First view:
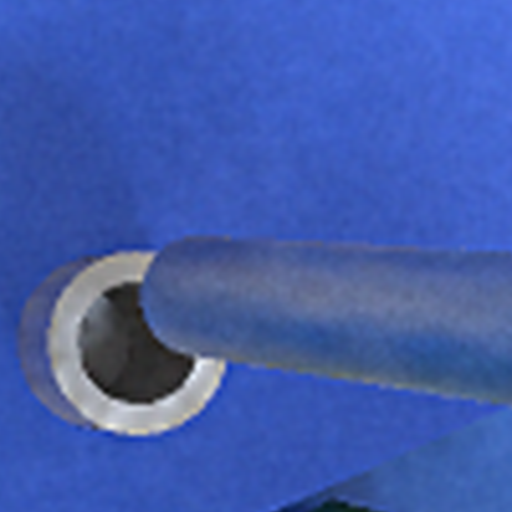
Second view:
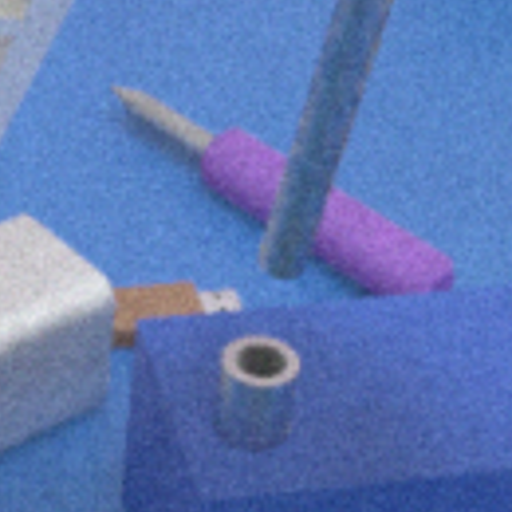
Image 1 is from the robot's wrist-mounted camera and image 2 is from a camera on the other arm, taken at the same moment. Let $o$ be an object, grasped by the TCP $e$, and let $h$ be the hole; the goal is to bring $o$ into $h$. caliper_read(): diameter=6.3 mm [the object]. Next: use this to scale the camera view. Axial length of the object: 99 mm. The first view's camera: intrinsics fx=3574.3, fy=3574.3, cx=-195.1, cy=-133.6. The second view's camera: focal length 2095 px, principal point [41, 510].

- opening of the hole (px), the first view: [138, 343]
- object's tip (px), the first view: [198, 295]
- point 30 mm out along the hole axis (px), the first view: [250, 345]
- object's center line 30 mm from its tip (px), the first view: [417, 318]
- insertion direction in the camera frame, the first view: [-0.09, 0.13, 0.99]
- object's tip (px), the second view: [280, 263]
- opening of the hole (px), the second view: [260, 360]
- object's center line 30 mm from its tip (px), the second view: [341, 72]
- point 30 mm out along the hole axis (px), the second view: [288, 171]
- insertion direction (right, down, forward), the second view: [-0.04, 0.72, 0.70]
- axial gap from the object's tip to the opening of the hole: 14 mm
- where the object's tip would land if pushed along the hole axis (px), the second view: [268, 349]
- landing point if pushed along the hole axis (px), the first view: [148, 298]
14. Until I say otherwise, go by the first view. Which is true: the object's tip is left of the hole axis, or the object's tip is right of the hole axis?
right
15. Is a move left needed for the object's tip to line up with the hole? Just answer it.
yes
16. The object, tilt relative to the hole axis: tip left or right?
left
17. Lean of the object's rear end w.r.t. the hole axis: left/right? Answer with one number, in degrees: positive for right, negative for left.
7
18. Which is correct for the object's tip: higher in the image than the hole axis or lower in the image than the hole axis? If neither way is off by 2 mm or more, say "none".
higher
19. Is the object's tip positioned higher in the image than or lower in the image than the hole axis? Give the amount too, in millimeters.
higher, 3 mm
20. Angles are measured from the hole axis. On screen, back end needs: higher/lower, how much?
Higher, 2°
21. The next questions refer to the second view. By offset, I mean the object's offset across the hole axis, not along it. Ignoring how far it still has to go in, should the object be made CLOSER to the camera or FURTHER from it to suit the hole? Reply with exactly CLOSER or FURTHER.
CLOSER
